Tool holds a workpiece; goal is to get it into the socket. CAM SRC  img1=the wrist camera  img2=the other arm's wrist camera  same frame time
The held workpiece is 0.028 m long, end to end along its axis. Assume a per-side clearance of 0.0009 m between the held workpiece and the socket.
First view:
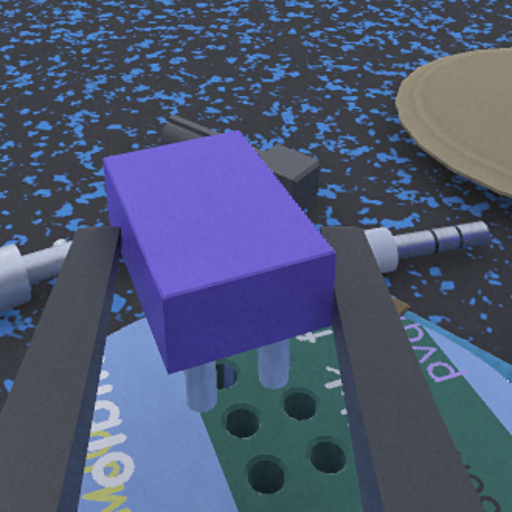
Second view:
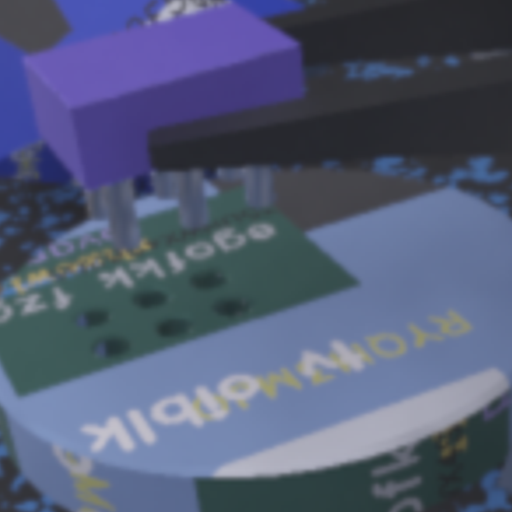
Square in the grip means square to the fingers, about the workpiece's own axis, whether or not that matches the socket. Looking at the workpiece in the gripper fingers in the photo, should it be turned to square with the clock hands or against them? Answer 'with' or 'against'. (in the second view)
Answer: with
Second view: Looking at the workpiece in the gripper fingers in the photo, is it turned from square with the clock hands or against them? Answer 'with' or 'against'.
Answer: against
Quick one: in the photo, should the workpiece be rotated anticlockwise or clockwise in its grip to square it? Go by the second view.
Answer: It should be rotated clockwise in its grip.
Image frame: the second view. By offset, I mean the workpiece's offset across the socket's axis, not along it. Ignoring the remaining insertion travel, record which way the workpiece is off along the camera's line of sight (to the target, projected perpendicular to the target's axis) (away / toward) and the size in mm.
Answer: Toward, 11.5 mm
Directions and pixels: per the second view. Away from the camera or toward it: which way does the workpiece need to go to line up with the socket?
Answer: away
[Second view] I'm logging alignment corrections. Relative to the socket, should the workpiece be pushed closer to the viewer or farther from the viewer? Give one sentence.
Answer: It should be pushed farther from the viewer.
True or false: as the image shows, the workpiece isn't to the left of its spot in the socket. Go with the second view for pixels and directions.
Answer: True
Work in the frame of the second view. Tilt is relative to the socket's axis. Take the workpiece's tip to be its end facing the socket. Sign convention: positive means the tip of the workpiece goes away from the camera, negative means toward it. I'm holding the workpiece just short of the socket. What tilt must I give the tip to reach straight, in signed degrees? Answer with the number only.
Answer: -2
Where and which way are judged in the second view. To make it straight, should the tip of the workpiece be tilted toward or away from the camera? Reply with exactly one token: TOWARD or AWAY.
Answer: TOWARD
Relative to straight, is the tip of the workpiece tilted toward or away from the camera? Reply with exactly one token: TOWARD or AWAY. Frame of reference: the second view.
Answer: AWAY
